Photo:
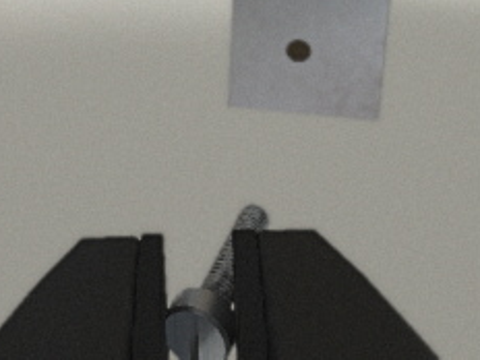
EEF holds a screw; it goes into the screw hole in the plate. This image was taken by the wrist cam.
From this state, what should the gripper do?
Swing the screw's back end 14° right, pivoting on its leading end. Move the screw 4.1 mm right and 1.3 mm to the near side. Then slide it straight in.
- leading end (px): (255, 217)
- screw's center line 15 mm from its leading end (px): (212, 303)
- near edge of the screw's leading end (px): (256, 203)
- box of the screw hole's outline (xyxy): [285, 39, 311, 62]
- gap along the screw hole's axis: 42.2 mm
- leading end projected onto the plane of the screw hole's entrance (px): (273, 55)
